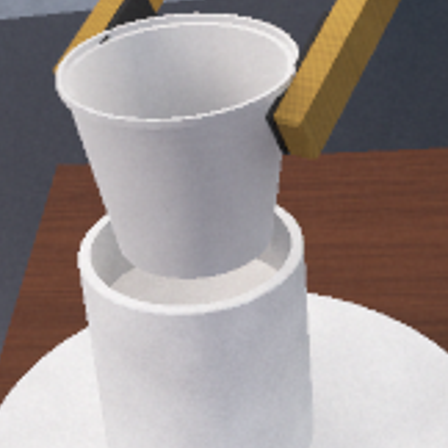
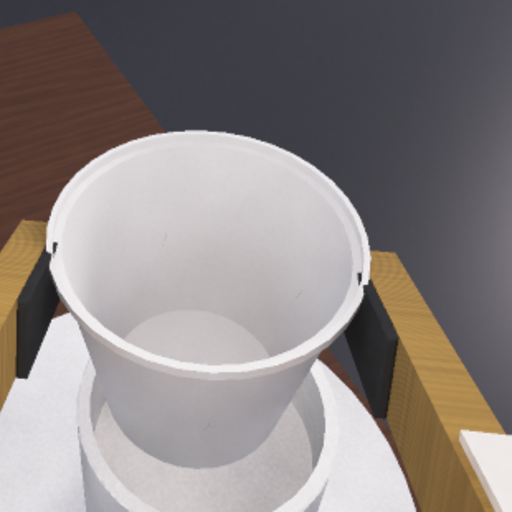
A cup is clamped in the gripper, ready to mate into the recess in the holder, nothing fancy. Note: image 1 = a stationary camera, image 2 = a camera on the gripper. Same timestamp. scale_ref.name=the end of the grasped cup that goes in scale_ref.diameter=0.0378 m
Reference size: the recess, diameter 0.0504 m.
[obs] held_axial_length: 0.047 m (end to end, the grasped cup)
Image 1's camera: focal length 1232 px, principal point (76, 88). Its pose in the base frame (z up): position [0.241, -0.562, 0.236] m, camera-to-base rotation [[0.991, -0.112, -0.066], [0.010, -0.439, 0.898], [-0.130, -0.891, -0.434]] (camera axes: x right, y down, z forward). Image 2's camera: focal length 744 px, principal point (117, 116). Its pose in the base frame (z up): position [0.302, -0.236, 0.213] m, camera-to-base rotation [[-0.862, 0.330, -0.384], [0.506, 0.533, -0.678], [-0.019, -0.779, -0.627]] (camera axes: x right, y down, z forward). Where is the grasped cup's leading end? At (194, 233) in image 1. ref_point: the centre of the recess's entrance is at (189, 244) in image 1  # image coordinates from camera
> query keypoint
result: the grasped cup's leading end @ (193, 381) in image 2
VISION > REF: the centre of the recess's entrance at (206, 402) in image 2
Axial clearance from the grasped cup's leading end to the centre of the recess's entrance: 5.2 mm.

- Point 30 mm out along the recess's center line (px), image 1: (178, 140)
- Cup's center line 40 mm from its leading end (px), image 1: (178, 89)
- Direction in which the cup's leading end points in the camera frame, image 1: [0.14, 0.89, 0.44]
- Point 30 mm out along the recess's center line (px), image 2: (214, 318)
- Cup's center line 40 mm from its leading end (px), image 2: (203, 257)
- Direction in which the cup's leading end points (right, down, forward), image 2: [0.02, 0.78, 0.62]
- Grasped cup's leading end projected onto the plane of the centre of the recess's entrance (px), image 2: (192, 394)
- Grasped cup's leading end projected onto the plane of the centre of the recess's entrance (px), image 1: (196, 251)

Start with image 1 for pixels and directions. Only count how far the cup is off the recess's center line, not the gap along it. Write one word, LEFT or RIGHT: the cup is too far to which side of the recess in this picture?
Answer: RIGHT

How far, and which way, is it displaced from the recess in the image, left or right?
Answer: 2 mm right

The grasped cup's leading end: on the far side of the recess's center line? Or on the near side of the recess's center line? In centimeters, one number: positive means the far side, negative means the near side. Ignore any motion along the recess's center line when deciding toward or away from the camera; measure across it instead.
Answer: -0.3

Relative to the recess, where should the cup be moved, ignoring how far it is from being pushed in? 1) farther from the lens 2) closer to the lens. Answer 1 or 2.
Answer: 1
